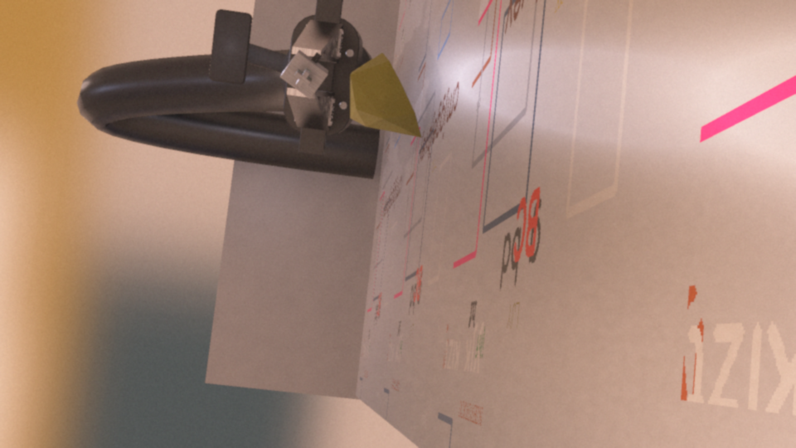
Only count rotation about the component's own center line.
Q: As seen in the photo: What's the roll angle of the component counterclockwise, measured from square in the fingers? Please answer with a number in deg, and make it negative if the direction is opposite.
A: -29
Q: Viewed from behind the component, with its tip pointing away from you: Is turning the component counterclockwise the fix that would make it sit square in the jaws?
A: No
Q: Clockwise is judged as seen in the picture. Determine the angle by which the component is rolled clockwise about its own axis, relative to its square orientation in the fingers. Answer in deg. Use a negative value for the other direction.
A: 29
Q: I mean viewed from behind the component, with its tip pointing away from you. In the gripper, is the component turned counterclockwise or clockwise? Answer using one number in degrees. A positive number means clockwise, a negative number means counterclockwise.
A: -29
